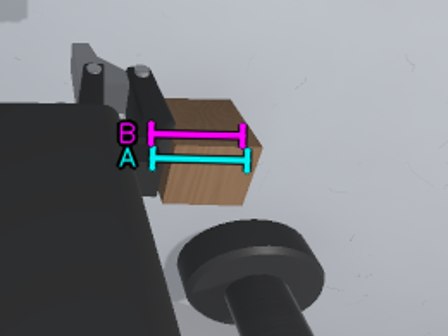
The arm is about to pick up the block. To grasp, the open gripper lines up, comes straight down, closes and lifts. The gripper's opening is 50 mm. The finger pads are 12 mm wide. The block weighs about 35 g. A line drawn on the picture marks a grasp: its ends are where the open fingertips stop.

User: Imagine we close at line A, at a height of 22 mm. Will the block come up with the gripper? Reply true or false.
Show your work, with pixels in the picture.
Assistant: Open fingertips: (152, 158) and (247, 160)
Way in: clear.
The fingers overlap it by 11 mm from their tips.
Width at the pads: 41 mm
Once gripped, the pads press on it head-on.
Weight: about 35 g
Center of mass: (197, 150), 1 mm horizontally from the middle of where it's gripped
The pads can hold that.
Answer: true
